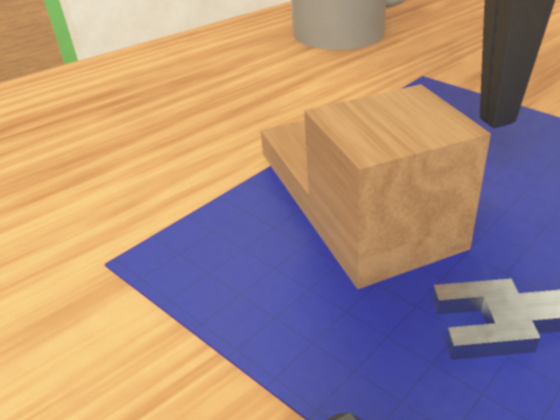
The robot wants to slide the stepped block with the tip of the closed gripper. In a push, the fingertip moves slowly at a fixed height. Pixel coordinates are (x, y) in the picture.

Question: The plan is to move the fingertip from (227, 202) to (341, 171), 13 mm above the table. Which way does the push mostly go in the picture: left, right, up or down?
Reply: right

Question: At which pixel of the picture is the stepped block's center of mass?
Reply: (372, 175)

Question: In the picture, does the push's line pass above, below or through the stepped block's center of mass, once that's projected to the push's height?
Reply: Above it

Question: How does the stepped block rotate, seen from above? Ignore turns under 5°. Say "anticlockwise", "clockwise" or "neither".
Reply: clockwise
